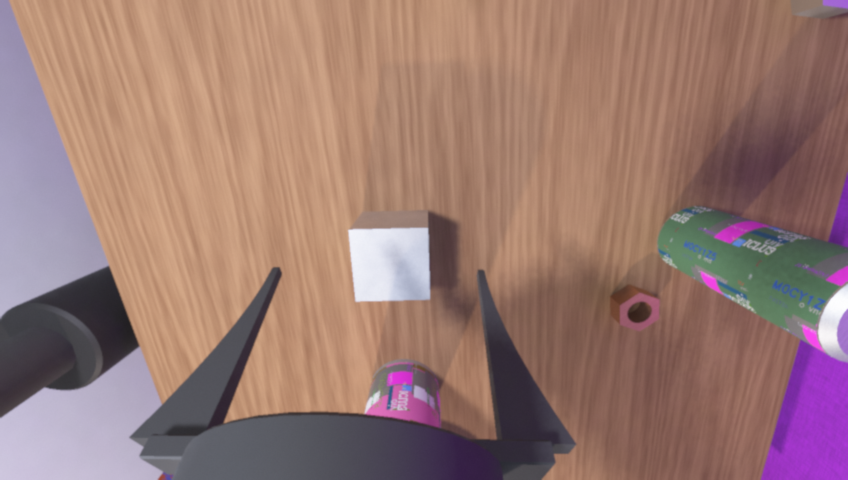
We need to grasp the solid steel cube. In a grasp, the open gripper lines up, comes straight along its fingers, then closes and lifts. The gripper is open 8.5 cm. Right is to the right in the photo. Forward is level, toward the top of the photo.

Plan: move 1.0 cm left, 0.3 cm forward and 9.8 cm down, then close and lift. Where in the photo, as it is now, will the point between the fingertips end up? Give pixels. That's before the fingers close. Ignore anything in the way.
(383, 211)

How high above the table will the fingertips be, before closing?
4.2 cm

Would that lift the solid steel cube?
No.
